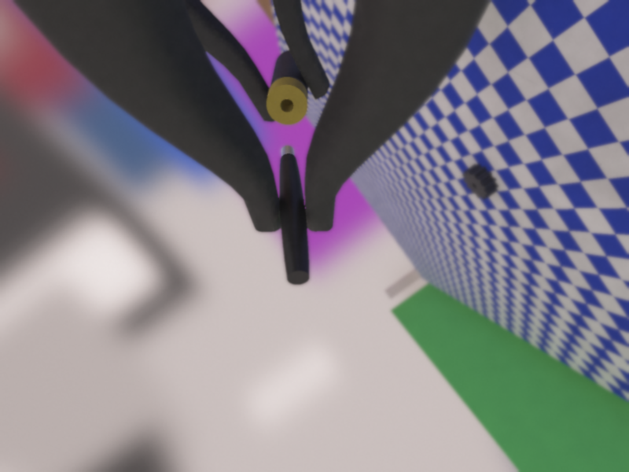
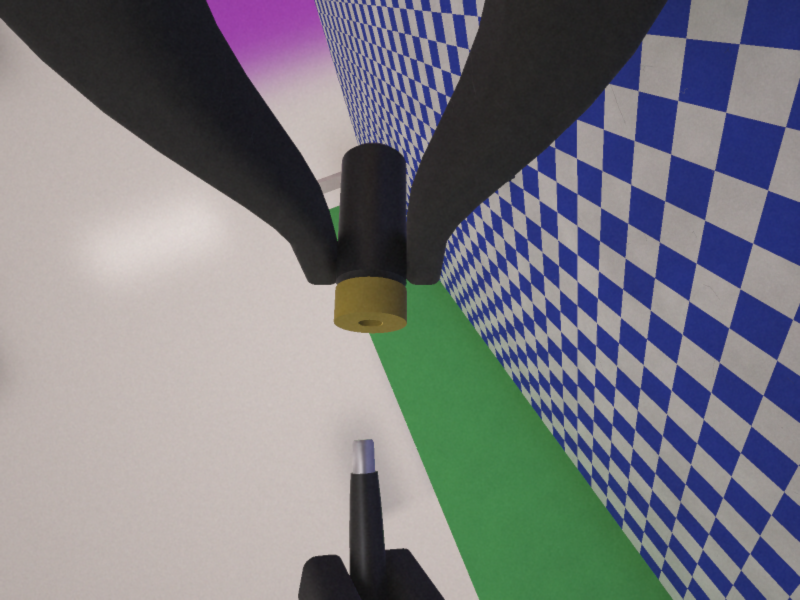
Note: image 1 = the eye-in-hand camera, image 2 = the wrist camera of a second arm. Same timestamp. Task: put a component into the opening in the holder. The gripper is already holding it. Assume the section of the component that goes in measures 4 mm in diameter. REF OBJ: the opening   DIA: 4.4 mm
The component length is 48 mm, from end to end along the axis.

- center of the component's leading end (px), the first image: (287, 149)
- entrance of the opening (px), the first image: (287, 105)
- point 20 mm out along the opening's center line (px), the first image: (283, 135)
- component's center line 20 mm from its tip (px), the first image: (291, 192)
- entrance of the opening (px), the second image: (370, 323)
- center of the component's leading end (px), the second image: (362, 439)
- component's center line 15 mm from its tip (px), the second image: (366, 529)
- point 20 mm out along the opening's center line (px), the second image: (367, 433)
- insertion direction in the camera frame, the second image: [0.00, -0.94, 0.33]
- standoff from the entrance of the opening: 20.7 mm
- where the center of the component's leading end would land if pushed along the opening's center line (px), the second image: (365, 329)
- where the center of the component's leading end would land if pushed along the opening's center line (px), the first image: (290, 118)

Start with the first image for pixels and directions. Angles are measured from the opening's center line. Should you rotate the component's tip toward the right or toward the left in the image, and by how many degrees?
Toward the right, 6°

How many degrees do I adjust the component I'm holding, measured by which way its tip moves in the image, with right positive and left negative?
6°

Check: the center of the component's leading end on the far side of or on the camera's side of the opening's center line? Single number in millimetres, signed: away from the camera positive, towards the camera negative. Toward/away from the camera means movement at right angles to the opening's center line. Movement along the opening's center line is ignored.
4.2

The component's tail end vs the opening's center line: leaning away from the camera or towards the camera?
away

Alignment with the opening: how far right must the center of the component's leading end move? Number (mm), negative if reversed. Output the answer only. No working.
-1.6

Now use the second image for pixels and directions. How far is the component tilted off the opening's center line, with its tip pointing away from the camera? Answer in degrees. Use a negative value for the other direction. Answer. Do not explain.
-5

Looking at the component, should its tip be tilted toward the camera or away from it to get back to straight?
away
